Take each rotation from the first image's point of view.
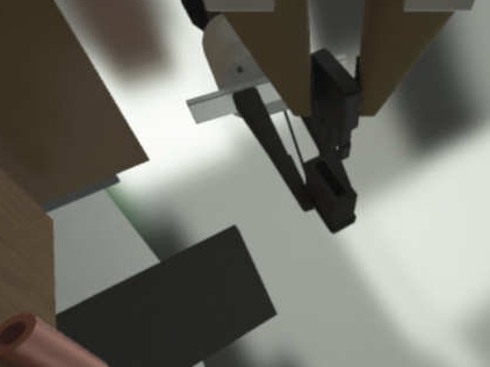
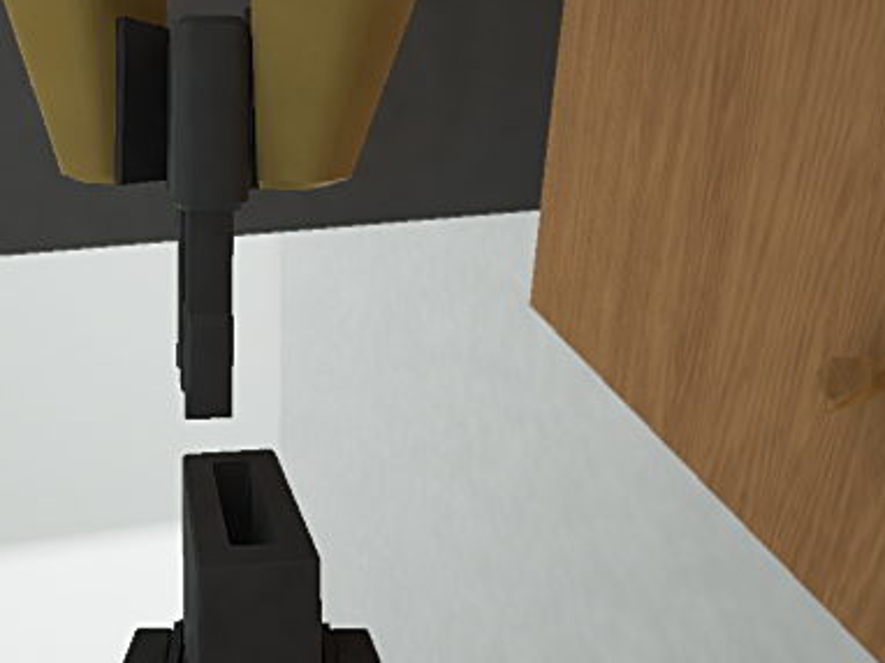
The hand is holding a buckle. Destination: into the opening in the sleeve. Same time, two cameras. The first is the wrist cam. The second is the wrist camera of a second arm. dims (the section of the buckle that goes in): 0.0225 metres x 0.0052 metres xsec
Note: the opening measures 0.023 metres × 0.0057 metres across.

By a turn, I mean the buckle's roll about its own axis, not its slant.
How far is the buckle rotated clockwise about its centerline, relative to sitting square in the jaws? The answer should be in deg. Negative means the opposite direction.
-31
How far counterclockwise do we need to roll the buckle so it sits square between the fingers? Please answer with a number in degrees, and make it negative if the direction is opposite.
-31
